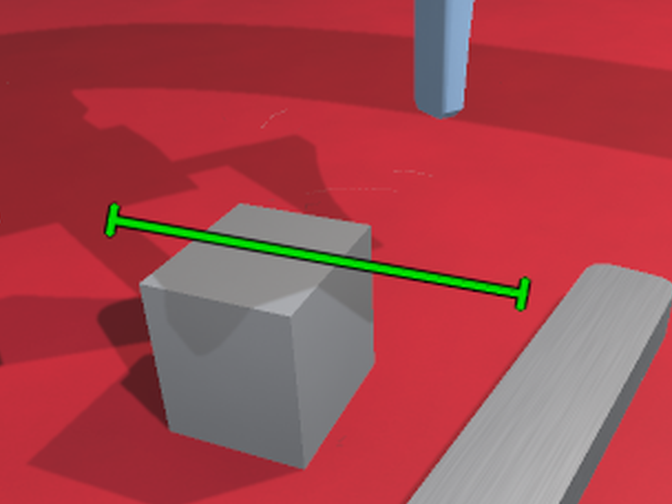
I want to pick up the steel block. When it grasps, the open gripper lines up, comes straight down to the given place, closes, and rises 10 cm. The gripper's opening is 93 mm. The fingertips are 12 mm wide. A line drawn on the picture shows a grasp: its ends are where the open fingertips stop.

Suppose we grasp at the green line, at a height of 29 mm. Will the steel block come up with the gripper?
Yes.
